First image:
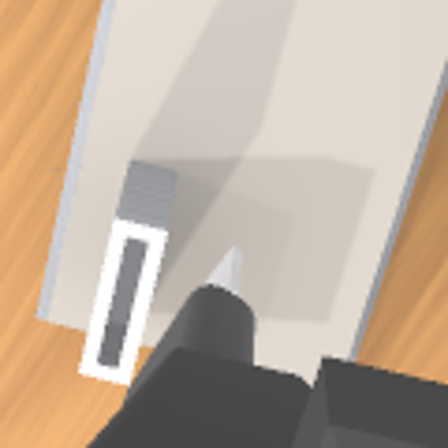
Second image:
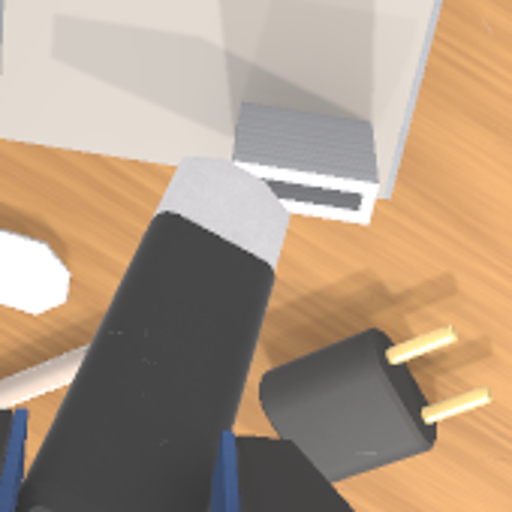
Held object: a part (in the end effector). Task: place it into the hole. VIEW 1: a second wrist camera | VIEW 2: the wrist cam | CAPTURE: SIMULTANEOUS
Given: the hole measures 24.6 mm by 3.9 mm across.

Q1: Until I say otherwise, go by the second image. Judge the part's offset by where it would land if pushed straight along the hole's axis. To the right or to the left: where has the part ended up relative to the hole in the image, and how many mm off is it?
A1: To the left, 12 mm
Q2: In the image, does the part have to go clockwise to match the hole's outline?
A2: No.
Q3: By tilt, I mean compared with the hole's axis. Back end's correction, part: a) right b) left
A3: a
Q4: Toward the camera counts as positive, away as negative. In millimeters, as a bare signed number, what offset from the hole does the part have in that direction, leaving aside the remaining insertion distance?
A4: 13
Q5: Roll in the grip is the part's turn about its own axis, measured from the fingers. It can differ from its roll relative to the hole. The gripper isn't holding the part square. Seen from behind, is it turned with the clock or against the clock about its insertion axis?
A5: It's turned with the clock.
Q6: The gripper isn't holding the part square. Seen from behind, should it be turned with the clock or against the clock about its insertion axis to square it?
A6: It should be turned against the clock.
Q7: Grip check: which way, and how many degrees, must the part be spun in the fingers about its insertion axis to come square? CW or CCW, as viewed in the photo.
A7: CCW 18°
